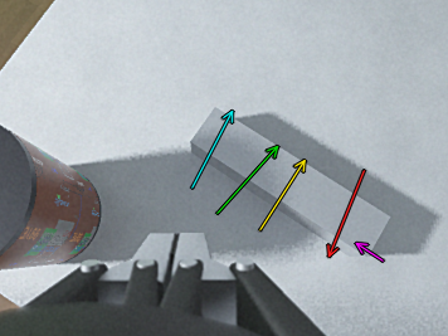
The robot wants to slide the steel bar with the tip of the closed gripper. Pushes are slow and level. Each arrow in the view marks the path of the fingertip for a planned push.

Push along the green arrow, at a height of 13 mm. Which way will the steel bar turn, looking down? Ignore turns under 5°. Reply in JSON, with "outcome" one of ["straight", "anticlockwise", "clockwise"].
{"outcome": "clockwise"}
